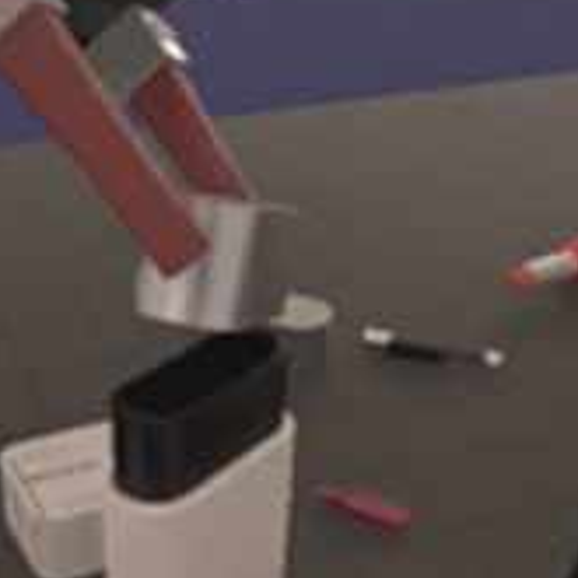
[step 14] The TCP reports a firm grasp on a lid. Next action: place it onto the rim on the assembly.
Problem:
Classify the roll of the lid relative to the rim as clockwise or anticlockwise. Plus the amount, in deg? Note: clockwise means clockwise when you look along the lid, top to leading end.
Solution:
20° anticlockwise
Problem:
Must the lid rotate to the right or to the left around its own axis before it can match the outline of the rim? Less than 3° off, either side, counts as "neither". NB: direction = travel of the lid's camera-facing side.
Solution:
Left
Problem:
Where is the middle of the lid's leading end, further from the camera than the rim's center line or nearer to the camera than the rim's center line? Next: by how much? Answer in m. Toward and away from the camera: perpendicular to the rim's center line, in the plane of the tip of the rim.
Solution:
0.0081 m further
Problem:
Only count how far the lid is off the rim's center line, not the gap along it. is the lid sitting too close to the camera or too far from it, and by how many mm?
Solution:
too far from the camera, 8.1 mm
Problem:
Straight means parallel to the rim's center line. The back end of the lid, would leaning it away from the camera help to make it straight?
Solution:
No
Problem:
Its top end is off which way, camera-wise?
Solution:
Away from the camera.
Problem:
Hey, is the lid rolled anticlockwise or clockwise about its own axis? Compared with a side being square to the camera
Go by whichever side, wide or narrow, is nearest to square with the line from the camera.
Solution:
Clockwise
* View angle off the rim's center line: 61°
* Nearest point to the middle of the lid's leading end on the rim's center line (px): [203, 328]
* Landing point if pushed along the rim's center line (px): [211, 354]
